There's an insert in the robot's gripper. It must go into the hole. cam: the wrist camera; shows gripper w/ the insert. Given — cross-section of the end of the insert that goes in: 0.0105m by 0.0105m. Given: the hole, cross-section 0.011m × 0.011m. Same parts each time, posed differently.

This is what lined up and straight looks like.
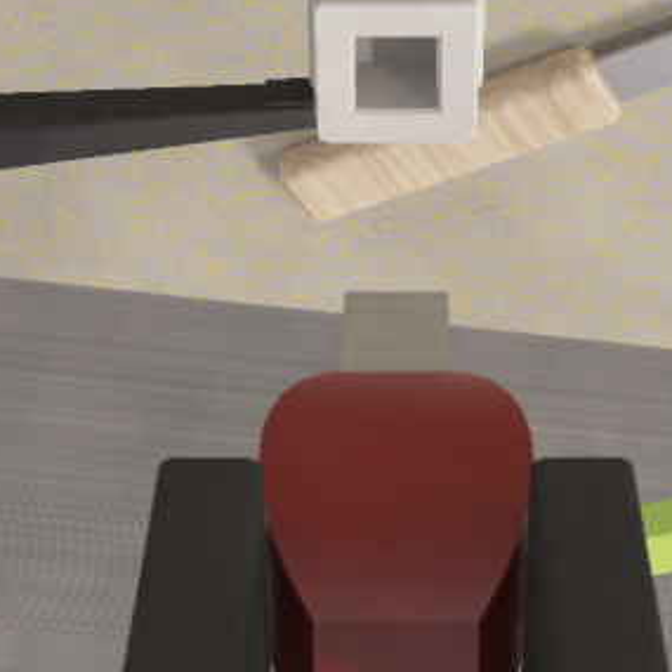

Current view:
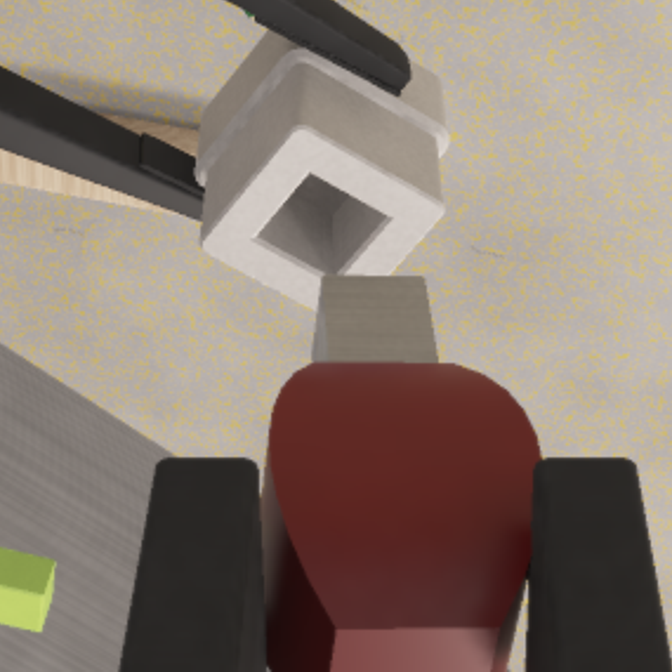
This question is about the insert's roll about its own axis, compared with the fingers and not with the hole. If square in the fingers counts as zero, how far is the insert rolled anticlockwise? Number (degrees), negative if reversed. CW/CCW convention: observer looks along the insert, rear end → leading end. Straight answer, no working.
-7
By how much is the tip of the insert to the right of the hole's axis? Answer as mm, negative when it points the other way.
4.8
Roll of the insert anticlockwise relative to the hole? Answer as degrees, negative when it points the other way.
29
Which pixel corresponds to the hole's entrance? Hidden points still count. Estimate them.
(321, 228)
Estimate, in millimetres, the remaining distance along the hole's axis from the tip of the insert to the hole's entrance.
22.1 mm

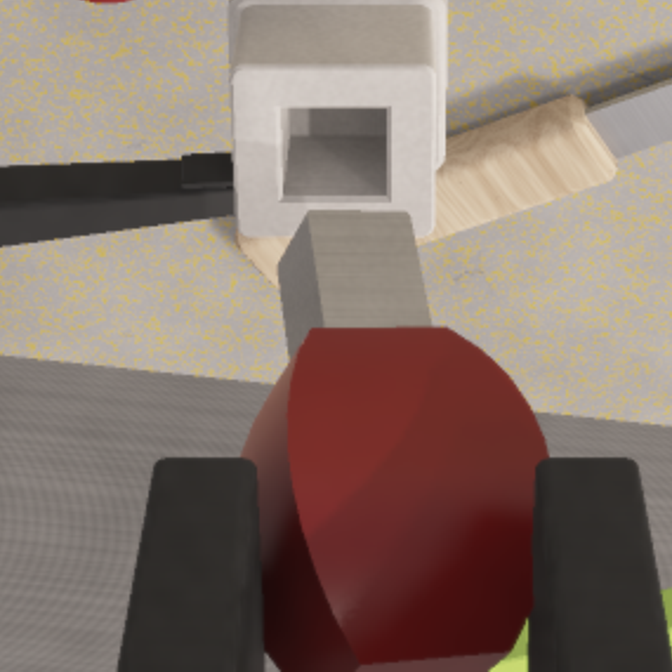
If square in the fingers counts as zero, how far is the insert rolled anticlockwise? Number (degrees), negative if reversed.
-19
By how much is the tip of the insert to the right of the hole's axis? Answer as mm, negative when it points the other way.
1.3
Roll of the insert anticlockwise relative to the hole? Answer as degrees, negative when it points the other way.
-17
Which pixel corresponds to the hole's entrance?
(333, 154)
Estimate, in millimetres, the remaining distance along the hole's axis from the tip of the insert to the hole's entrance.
12.9 mm

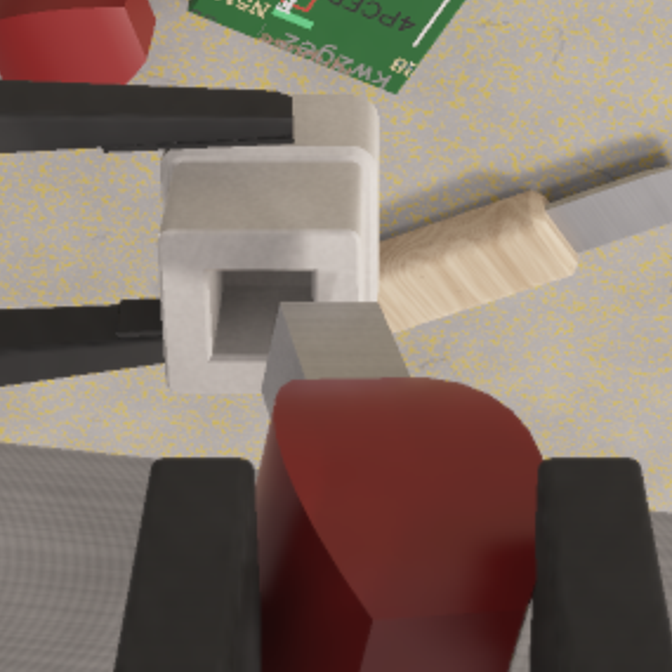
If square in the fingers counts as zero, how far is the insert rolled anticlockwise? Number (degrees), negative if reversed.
-12
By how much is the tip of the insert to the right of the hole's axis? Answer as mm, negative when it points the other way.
6.2
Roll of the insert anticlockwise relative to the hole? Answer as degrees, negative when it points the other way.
-12
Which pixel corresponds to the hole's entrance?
(261, 315)
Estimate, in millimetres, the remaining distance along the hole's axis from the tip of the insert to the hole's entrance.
7.0 mm

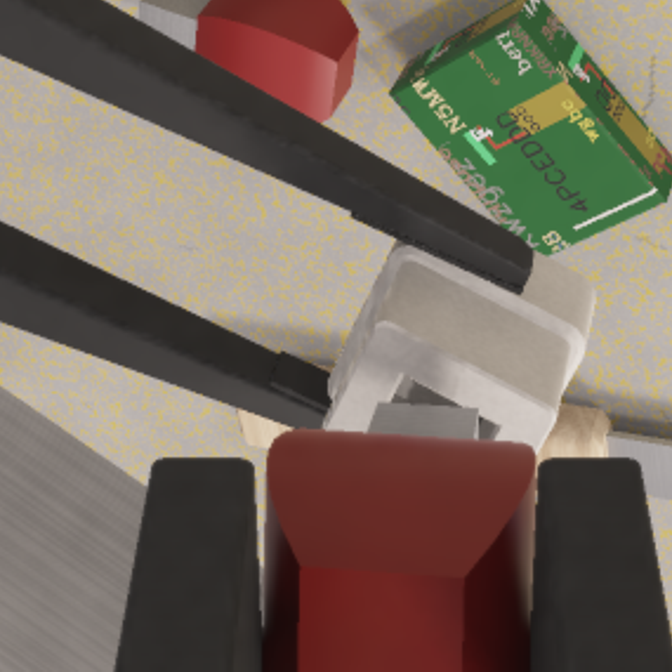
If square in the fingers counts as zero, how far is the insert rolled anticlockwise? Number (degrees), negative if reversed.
-1
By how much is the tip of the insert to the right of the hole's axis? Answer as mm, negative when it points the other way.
0.3
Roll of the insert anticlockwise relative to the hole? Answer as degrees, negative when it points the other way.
25
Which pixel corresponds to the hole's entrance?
(428, 441)
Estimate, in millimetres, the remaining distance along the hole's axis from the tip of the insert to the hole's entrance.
5.3 mm

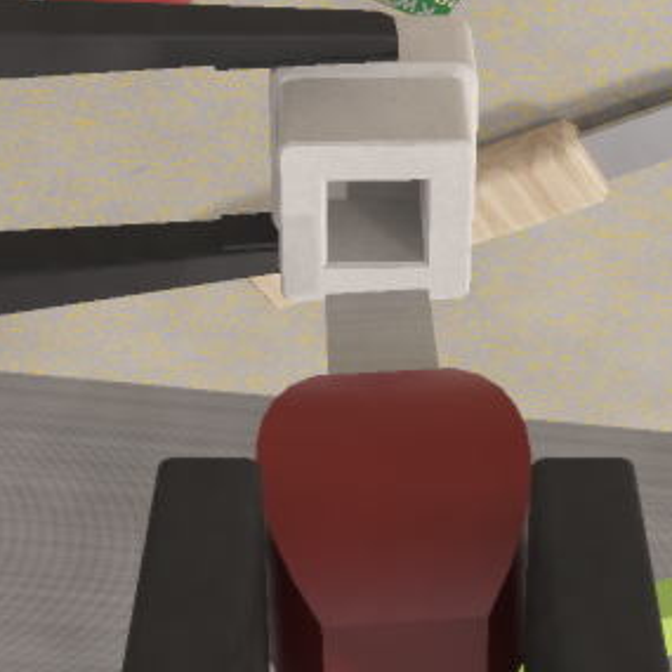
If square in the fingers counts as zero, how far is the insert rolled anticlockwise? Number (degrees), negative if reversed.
1
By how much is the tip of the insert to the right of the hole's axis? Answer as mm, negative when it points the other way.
-0.1
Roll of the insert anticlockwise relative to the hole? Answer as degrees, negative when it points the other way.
1
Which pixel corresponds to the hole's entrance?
(375, 224)
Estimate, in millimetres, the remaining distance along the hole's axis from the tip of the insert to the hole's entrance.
15.1 mm

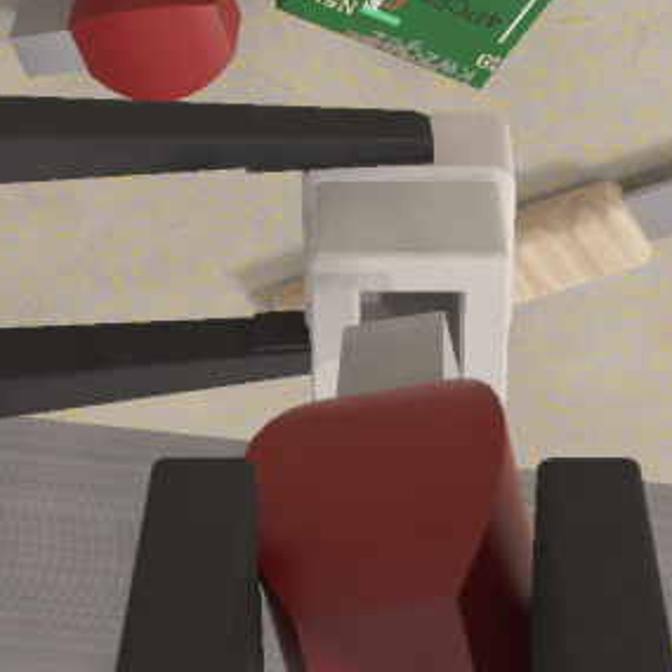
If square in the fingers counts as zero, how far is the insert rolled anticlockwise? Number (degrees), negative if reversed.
12
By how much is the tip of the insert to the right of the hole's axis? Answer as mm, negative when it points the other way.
-0.5
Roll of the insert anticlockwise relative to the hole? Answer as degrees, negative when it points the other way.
12
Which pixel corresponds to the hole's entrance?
(409, 335)
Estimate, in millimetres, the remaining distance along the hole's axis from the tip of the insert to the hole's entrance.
7.4 mm

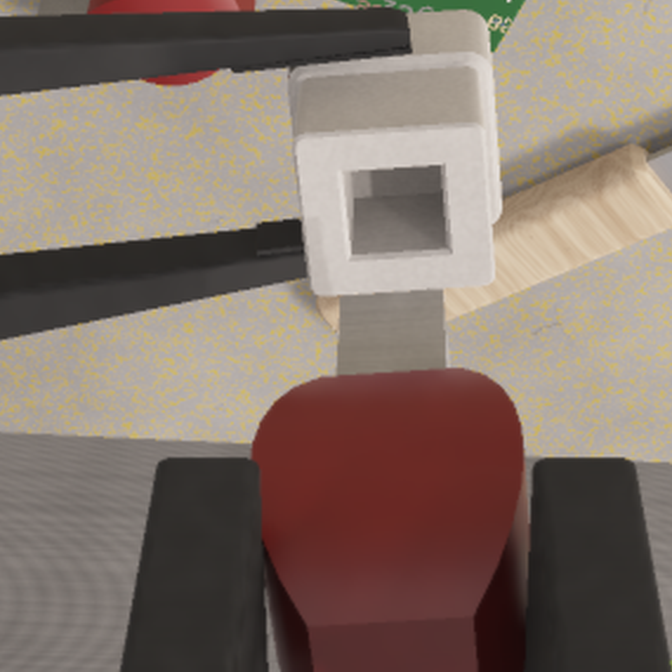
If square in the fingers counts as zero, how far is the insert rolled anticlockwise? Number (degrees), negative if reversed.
5
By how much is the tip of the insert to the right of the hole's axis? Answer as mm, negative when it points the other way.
0.2
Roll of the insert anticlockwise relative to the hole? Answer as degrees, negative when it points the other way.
0
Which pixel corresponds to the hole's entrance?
(395, 213)
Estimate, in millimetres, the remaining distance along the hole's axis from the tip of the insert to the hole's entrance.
17.2 mm
